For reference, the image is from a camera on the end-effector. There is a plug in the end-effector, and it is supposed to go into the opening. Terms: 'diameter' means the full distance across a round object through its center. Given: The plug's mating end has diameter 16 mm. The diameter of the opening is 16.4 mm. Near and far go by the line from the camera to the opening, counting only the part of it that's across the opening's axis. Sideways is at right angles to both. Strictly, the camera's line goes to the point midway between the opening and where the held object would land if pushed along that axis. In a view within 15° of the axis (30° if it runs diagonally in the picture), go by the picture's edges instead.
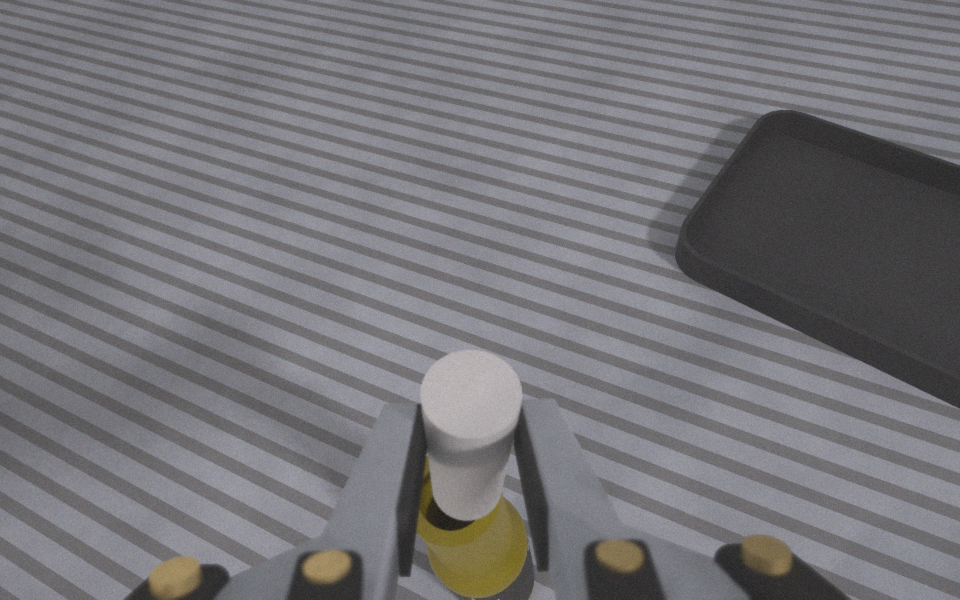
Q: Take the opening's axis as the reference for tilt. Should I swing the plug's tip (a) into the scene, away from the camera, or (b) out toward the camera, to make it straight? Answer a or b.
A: a

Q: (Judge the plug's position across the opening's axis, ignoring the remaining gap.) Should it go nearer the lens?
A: No

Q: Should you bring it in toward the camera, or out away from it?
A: Out away from it

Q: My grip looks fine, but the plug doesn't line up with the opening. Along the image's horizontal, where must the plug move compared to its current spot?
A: To the left of it.

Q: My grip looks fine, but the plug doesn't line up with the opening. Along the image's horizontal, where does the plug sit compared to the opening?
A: To the right of it.

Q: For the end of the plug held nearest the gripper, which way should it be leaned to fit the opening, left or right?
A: left

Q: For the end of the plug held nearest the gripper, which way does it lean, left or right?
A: right

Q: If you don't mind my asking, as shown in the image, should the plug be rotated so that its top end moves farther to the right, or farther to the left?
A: Its top end should move 10° farther to the left.
